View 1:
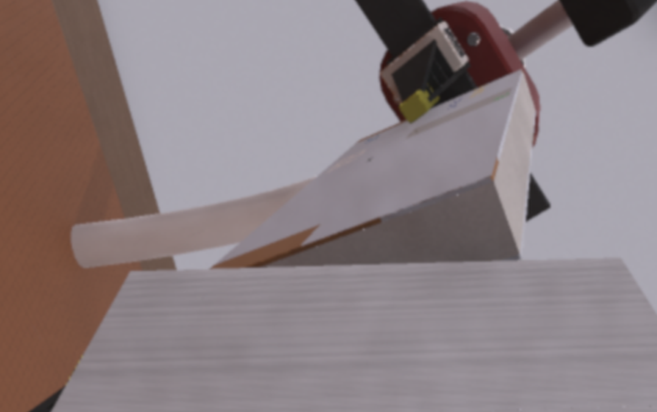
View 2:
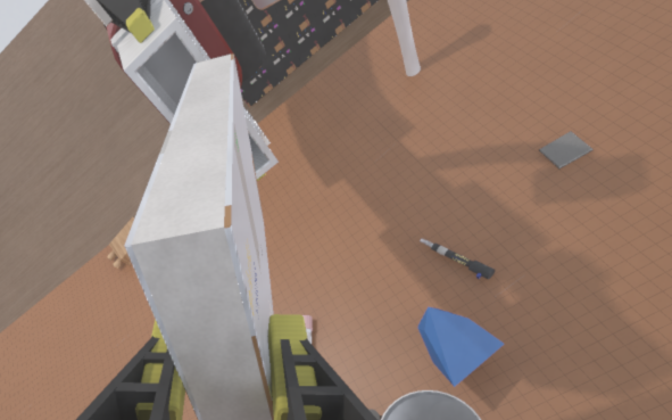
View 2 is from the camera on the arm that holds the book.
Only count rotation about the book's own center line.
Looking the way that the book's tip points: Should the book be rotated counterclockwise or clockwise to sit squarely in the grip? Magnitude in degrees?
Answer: clockwise, 13°

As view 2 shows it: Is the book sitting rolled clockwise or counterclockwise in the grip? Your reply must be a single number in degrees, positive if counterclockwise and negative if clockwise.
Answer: 13

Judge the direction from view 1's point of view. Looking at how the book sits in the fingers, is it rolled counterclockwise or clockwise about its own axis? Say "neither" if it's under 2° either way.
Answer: clockwise

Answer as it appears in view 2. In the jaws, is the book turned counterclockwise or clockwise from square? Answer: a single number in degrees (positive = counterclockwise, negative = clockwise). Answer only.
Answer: 13
